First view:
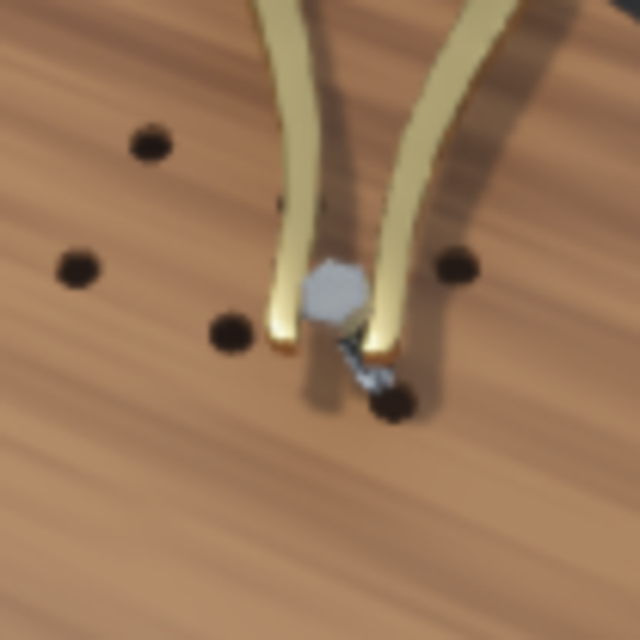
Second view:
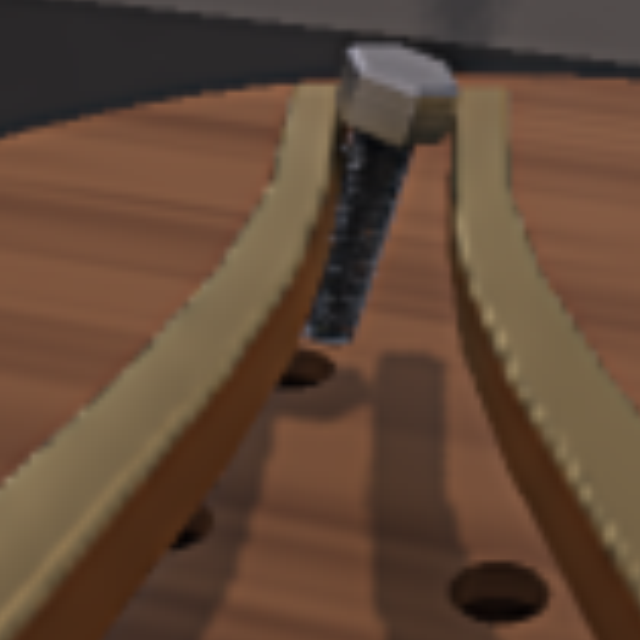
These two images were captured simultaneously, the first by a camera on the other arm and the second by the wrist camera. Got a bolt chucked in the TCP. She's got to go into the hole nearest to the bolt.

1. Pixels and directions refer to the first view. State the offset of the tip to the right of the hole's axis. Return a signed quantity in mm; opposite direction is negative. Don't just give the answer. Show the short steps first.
Tip at (377, 373), hole at (393, 401)
Gap along the axis ≈ 4.1 mm
Pushed straight in, it lands at (376, 387)
Its miss has a component of 18.3 px to the left
Scale that way ≈ 7.89 px/mm
Offset = 18.3 / 7.89 = 2.3 mm
Answer: -2.3
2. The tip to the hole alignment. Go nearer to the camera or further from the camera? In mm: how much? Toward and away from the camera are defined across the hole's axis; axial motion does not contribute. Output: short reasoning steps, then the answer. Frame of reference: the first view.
The first view: tip at (377, 373), hole at (393, 401)
The second view: tip at (322, 329), hole at (293, 368)
Let g be the gap along the axis, d the offset away from the first view's camera, and s the offset to the right in the first view
s ≈ -2.3 mm
In the first view it looks 3.2 mm out along the axis: 0.42 g + 0.91 d + 0.01 s = 3.2
In the second view it looks 2.7 mm out along the axis: 0.88 g - 0.48 d + 0.04 s = 2.7
Solving: g = 4.1 mm, d = 1.7 mm
Answer: 1.7 mm nearer
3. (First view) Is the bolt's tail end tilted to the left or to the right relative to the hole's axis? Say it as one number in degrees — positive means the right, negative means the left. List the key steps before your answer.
Tip at (377, 373)
20 mm back along its center line: (335, 296)
If it were straight, that would be at (383, 299)
The difference has a component of 47.7 px to the left
At about 8.47 px/mm, that's 47.7 / 8.47 = 5.6 mm
Its tail end leans asin(5.6 / 20) = 16° that way, so its tip points to the right
Answer: -16
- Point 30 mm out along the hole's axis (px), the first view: (404, 290)
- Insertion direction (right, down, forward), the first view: [0.03, 0.55, 0.83]
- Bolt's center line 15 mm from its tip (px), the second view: (380, 149)
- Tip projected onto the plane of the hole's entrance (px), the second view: (322, 379)
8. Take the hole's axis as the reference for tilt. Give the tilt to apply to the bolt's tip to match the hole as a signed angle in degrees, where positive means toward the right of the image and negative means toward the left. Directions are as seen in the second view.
+16°
